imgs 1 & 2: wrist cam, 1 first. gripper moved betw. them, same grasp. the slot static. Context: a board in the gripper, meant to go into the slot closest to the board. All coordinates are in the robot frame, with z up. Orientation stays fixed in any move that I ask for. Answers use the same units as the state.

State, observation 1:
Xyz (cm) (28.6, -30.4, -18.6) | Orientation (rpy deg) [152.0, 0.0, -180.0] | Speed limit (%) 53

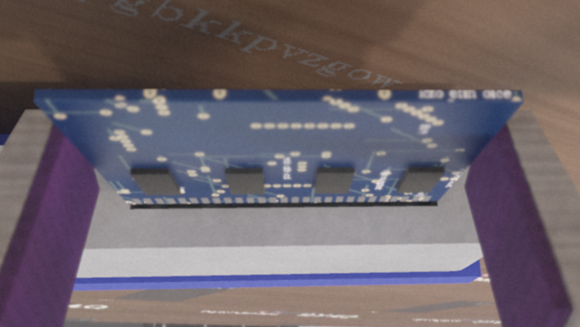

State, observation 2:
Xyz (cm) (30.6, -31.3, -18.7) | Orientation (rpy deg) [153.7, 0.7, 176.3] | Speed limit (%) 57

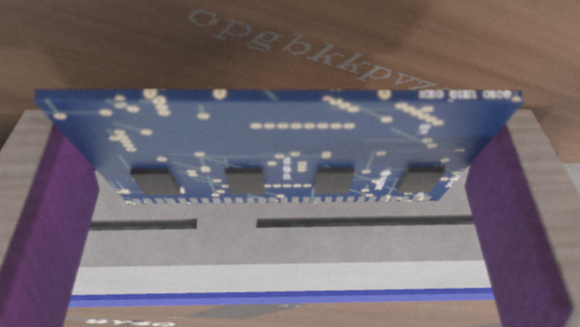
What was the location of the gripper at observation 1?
(28.6, -30.4, -18.6)
